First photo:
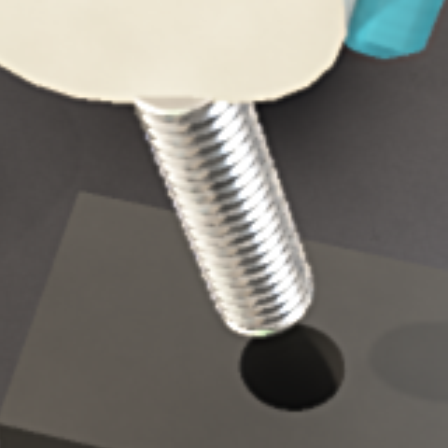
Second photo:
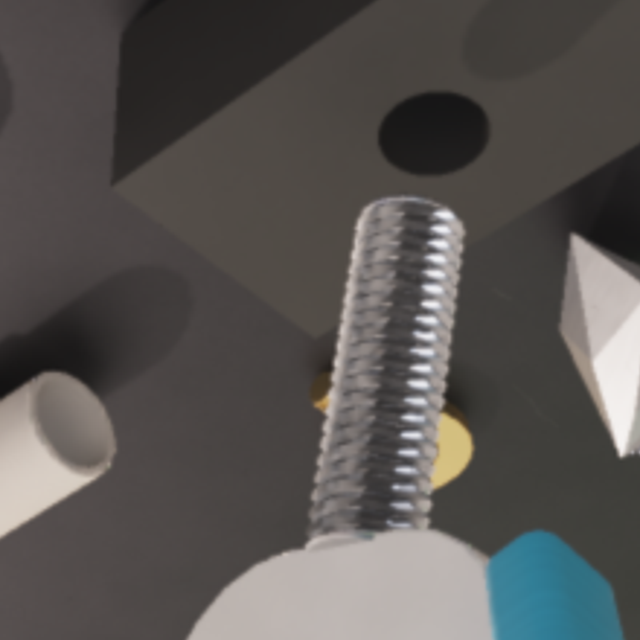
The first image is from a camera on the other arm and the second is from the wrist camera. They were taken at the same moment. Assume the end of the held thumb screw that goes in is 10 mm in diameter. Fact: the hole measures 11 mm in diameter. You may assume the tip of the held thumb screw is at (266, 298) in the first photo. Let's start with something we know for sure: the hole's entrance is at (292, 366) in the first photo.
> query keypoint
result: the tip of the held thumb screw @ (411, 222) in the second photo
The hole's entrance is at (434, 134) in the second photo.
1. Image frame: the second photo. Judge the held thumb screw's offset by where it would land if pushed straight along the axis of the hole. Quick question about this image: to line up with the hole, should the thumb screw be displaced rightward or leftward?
It should be displaced rightward.
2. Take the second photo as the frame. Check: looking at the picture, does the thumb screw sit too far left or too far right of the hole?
Too far left
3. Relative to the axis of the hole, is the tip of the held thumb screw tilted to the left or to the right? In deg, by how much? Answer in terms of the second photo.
Right, 13°
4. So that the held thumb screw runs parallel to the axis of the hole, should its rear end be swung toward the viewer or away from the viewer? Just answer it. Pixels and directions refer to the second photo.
Toward
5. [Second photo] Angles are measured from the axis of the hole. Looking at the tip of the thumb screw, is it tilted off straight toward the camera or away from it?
Toward
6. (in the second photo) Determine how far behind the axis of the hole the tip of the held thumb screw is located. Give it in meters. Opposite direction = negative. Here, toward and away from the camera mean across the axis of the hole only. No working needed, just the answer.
0.0013
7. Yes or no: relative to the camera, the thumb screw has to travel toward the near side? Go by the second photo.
Yes
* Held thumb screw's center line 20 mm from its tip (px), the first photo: (218, 170)
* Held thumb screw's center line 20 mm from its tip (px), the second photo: (384, 413)
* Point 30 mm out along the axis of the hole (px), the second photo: (470, 372)
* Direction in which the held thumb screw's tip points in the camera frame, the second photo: [0.14, -0.83, 0.55]
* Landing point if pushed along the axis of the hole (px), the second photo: (402, 149)
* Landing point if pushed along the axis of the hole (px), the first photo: (261, 354)
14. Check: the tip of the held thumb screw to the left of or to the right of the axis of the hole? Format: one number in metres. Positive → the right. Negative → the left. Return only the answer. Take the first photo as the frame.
-0.0034
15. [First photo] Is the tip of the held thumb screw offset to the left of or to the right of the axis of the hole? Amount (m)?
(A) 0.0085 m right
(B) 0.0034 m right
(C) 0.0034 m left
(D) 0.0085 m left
C
